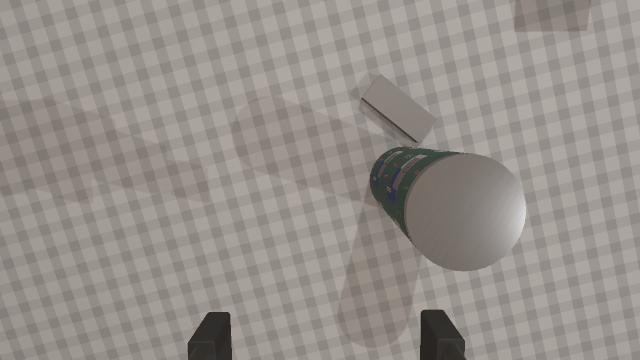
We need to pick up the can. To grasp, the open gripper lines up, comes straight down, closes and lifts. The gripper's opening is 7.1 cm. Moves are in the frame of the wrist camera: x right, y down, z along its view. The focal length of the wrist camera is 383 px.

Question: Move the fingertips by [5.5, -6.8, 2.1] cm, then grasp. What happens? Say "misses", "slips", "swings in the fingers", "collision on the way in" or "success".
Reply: misses

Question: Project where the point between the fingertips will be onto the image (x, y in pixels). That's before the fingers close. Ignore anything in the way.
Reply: [453, 162]
